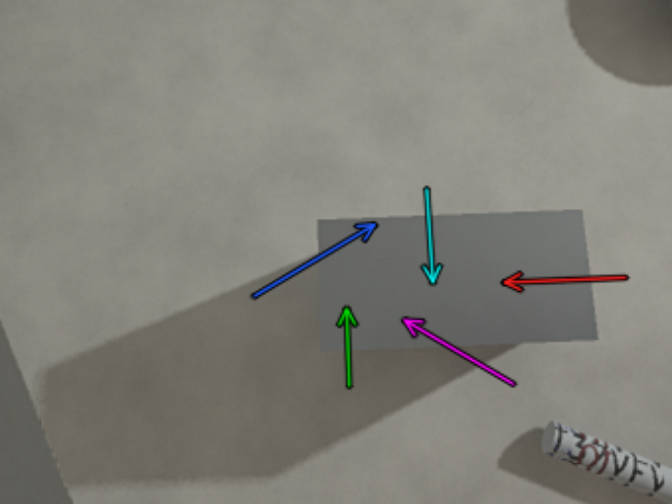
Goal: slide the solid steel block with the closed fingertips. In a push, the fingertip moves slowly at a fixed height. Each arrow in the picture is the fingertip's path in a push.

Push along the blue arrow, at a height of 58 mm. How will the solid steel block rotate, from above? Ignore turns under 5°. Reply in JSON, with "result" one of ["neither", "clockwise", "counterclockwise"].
{"result": "clockwise"}
